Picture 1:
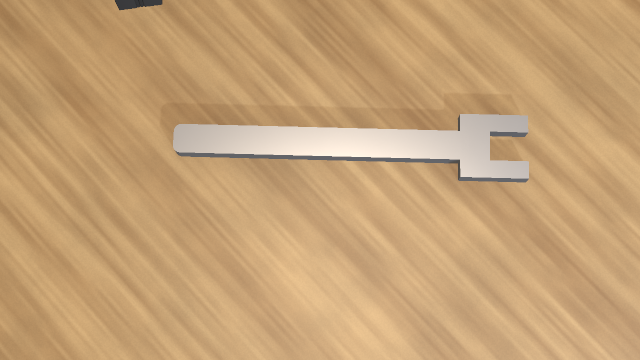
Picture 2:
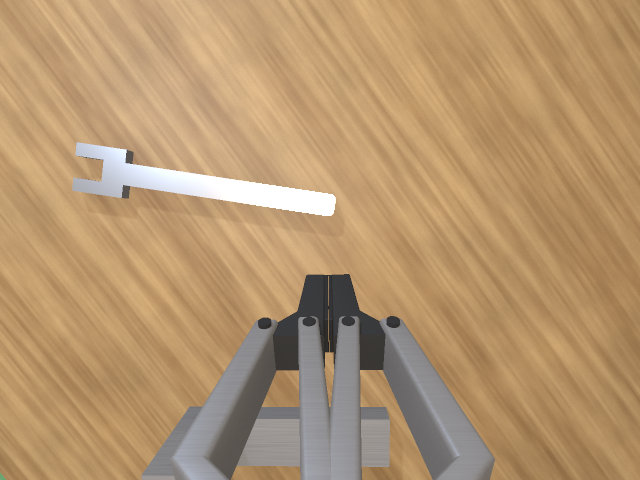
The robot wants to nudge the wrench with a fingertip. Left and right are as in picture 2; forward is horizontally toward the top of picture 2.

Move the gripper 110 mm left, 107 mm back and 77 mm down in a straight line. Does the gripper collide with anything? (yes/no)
yes
